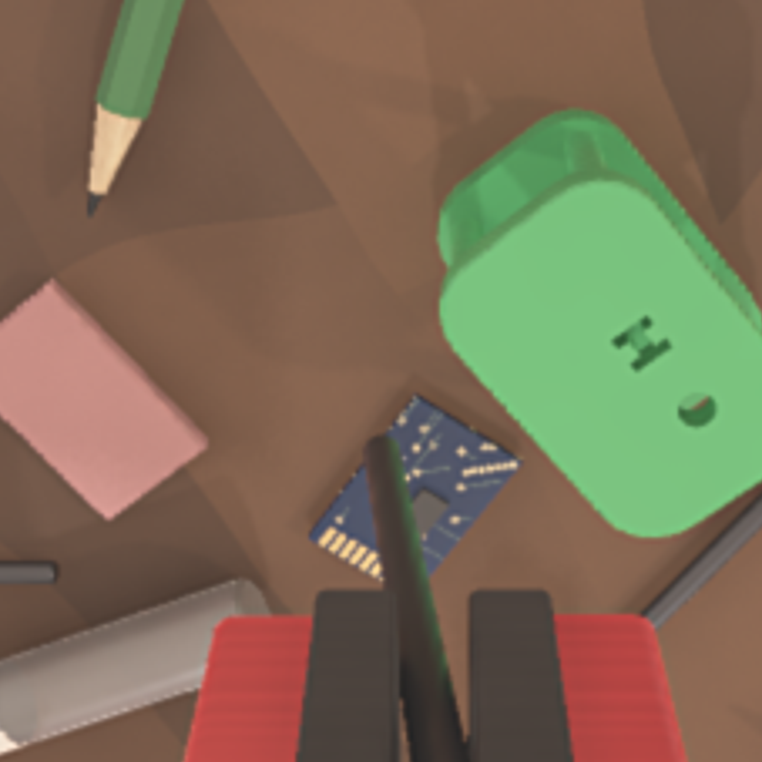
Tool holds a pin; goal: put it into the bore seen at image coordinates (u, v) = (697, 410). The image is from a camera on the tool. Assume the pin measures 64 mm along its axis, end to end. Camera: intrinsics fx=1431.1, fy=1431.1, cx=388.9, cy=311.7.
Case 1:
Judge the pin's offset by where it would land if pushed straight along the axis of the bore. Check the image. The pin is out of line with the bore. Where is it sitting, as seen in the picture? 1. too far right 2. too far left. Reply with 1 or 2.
2
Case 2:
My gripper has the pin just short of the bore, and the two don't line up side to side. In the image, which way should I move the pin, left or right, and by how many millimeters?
Right, 37.2 mm
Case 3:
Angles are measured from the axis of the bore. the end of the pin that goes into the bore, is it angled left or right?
left
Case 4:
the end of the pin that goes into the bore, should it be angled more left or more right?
right
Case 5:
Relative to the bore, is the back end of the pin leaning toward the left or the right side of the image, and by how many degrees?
Toward the right side, 7 degrees
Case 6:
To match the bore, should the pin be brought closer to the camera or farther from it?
Farther
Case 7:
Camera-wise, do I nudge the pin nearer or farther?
farther
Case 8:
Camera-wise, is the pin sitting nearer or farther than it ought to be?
nearer
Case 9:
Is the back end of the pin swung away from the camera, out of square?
No
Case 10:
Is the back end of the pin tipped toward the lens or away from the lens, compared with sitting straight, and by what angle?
Toward the lens, 6°
